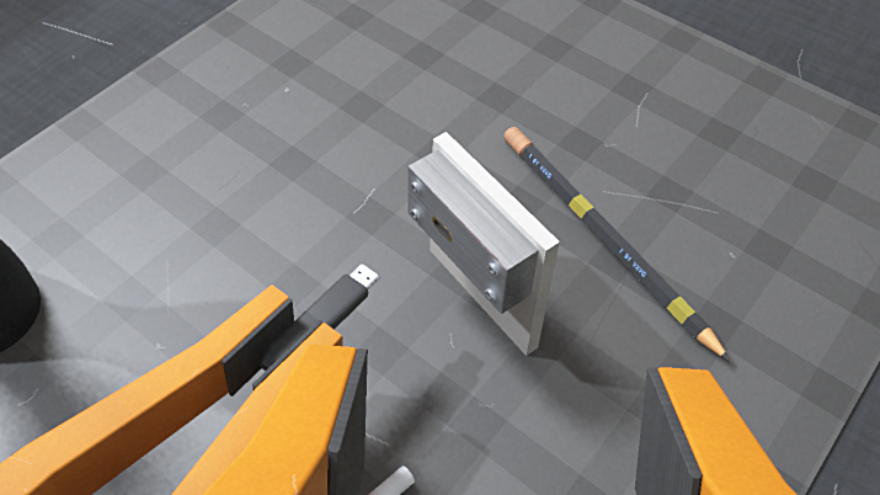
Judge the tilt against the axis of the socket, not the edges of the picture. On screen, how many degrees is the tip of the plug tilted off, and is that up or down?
12°, up
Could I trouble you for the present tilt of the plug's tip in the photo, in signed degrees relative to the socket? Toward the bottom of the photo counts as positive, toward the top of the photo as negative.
-12°
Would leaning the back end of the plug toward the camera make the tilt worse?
Yes
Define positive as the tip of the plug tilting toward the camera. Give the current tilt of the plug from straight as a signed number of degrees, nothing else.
-10
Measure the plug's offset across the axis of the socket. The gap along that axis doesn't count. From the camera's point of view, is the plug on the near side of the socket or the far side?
The far side.
